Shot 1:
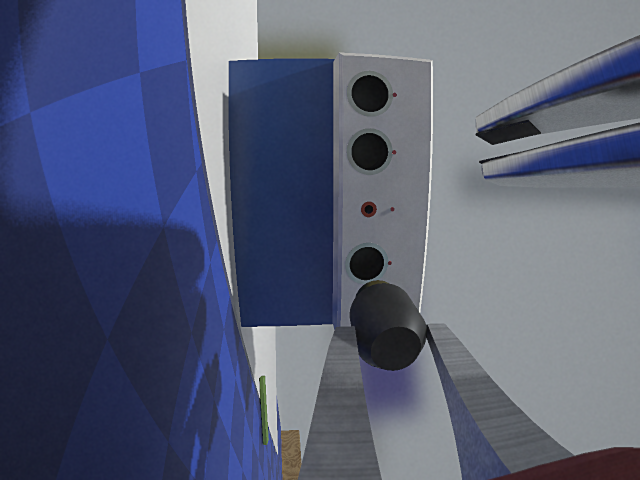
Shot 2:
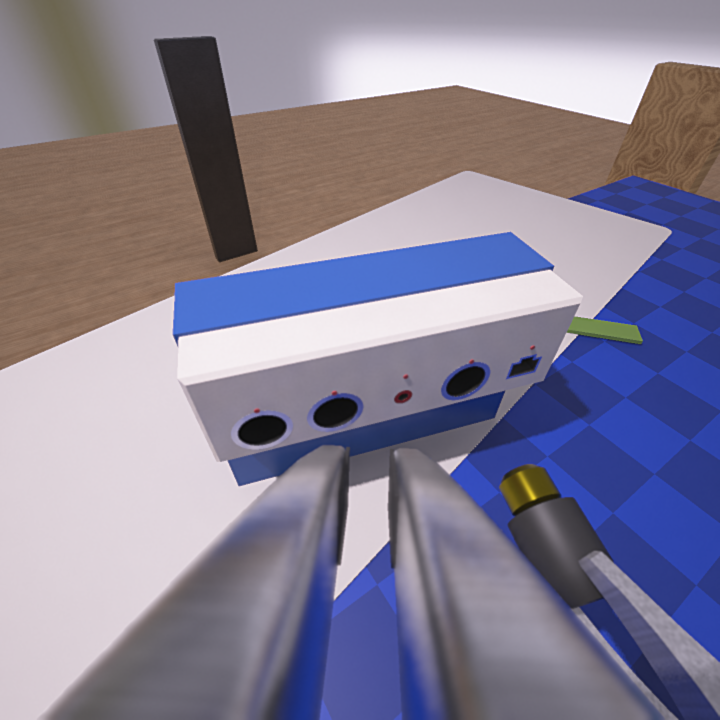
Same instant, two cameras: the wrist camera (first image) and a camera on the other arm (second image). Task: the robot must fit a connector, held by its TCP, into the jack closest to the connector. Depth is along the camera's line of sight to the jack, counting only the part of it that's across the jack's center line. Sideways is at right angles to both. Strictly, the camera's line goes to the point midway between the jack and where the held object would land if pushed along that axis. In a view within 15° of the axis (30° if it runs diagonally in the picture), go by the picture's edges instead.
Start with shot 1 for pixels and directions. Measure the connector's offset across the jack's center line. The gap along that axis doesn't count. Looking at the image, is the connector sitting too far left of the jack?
Yes

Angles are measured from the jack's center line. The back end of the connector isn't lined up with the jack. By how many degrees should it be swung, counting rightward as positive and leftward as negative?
+2°

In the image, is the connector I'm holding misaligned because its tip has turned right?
Yes

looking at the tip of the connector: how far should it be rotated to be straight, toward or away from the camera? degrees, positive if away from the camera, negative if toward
-5°

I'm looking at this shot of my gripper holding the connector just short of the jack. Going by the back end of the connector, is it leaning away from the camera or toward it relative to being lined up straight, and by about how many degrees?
Toward the camera, 5°

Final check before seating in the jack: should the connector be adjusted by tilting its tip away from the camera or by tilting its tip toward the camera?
It should be adjusted by tilting its tip 5° toward the camera.
